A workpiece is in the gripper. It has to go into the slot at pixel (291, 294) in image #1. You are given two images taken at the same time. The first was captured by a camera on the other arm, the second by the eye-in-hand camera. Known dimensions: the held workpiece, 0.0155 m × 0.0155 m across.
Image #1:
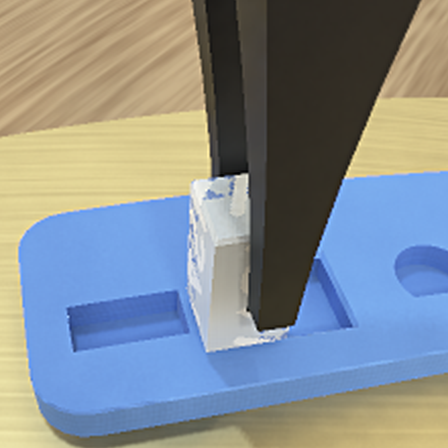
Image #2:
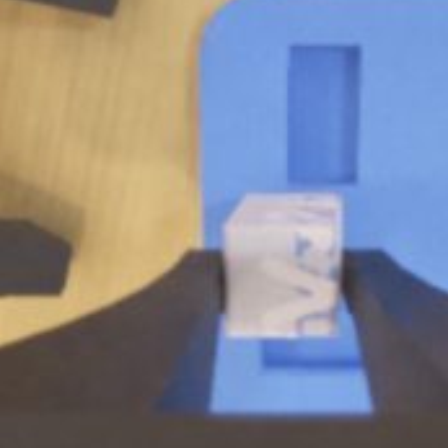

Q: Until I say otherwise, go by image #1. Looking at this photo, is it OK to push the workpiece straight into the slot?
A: Not yet. Swing the workpiece's rear end 3° to the far side, pivoting on its tip. Move the workpiece 10.4 mm right and 9.3 mm to the far side. Then guide it straight in.
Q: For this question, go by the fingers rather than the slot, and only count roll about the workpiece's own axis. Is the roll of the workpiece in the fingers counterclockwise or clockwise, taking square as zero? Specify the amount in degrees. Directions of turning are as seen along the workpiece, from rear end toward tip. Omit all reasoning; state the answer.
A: 1° counterclockwise
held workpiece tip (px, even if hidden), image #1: (235, 315)
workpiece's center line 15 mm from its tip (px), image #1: (242, 262)
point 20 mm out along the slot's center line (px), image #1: (305, 219)
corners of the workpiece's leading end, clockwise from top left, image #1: (191, 293), (259, 282), (281, 338), (208, 350)
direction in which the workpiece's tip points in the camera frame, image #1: [-0.01, 0.54, 0.84]
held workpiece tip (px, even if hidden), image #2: (294, 240)
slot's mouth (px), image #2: (321, 315)
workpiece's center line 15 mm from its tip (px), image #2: (288, 260)
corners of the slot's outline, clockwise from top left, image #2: (262, 257), (381, 258), (378, 371), (262, 369)
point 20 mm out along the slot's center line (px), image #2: (322, 352)
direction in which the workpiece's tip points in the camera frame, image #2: [0.09, -0.23, 0.97]
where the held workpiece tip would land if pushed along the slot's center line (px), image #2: (294, 238)
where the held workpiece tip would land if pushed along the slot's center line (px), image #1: (234, 320)
